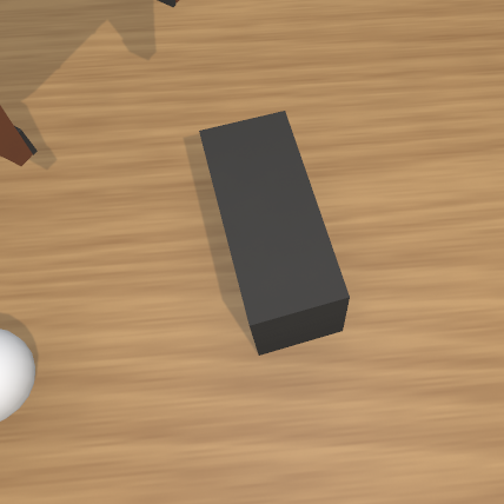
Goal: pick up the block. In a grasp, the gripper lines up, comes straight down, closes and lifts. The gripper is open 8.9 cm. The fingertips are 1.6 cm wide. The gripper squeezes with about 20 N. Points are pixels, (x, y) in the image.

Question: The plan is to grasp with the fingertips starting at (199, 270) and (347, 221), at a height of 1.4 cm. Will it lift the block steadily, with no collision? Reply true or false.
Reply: true
